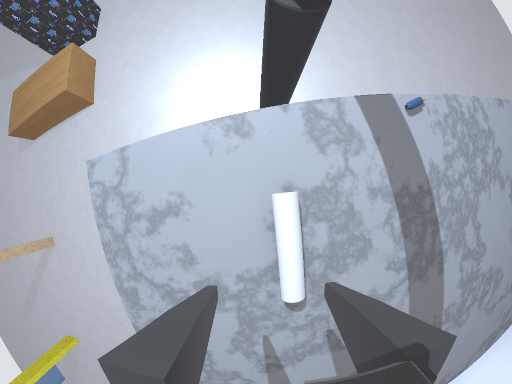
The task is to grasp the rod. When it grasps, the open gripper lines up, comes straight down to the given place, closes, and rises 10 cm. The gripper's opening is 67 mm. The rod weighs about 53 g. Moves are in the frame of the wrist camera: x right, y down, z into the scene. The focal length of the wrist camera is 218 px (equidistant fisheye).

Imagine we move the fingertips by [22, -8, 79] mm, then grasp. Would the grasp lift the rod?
No.

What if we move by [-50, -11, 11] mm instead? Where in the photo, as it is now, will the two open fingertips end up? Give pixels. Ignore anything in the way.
[150, 263] and [245, 269]

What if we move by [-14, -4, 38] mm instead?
[208, 265] and [294, 265]
